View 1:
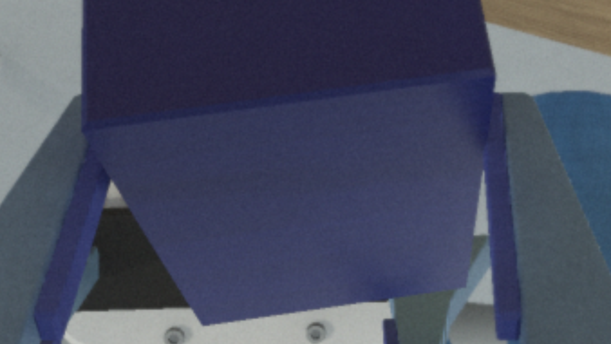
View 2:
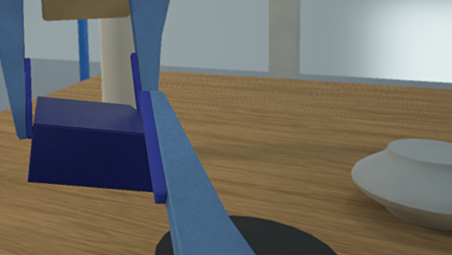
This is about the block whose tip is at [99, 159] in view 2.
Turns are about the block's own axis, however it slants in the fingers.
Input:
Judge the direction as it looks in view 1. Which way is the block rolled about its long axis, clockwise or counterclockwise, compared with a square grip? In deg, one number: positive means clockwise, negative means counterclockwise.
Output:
-8
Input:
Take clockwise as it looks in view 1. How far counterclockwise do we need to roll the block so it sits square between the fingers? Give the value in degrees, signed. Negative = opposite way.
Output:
-8
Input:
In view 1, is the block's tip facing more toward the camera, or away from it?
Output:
Away
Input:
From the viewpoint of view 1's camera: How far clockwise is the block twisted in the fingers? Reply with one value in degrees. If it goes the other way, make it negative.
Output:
-8
